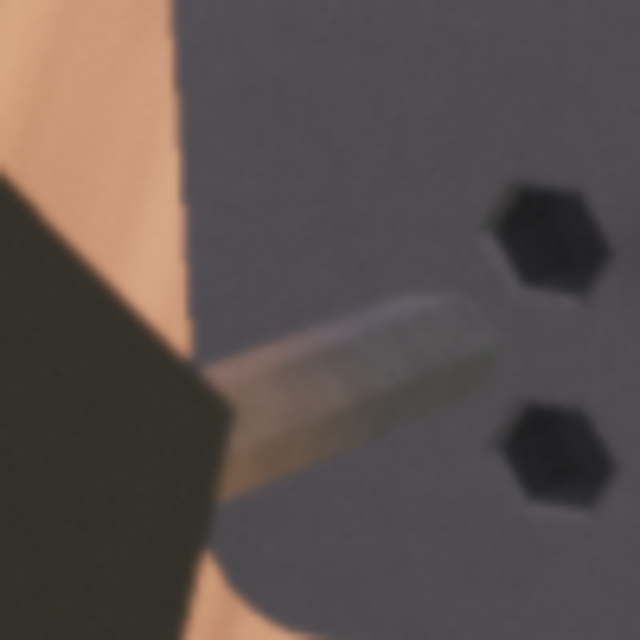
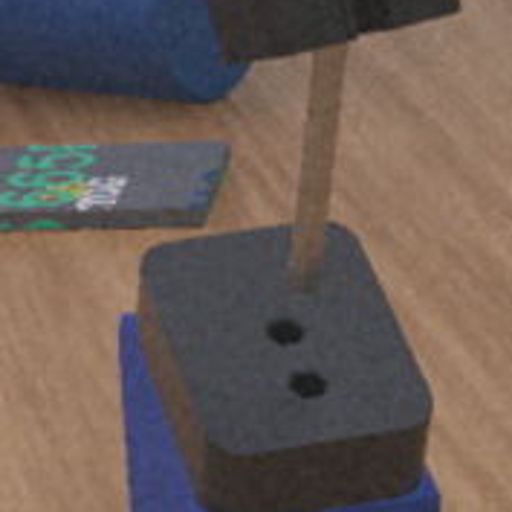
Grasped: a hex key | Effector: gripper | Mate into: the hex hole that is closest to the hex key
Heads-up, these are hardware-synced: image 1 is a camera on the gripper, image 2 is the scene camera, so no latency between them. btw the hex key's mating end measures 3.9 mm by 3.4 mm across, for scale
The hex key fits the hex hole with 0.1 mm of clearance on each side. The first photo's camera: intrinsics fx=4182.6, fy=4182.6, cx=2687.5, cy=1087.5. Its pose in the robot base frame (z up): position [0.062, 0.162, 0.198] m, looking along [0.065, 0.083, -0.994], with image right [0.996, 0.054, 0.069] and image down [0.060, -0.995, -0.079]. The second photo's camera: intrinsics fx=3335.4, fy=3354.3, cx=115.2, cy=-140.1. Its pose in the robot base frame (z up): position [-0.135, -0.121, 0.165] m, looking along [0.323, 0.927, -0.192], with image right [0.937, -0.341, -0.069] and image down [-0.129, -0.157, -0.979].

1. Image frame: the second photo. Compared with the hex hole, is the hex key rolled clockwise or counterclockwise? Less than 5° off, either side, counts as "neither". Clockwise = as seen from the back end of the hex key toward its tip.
Counterclockwise
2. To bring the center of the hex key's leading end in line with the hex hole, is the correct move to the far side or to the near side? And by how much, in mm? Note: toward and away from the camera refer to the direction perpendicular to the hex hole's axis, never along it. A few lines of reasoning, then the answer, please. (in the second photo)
The second photo: tip at (303, 283), hex hole at (286, 330)
The first photo: tip at (451, 340), hex hole at (547, 244)
Let g be the gap along the axis, d the offset away from the second photo's camera, and s the offset to the right in the second photo
s ≈ 1.3 mm
In the second photo it looks 5.1 mm out along the axis: 0.72 g + 0.69 d = 5.1
In the first photo it looks 4.2 mm out along the axis: 0.47 g - 0.68 d - 0.56 s = 4.2
Solving: g = 8.4 mm, d = -1.4 mm
So: Far side, 1.4 mm
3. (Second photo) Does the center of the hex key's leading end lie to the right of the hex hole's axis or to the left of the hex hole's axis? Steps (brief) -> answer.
Tip at (303, 283), hex hole at (286, 330)
Gap along the axis ≈ 8.4 mm
Pushed straight in, it lands at (297, 340)
Its miss has a component of 11.7 px right
Scale that way ≈ 9.26 px/mm
Offset = 11.7 / 9.26 = 1.3 mm
So: Right
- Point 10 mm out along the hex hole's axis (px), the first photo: (407, 296)
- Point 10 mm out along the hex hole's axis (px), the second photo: (293, 262)
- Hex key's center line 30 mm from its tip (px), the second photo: (328, 65)
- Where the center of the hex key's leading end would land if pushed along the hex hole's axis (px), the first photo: (566, 295)
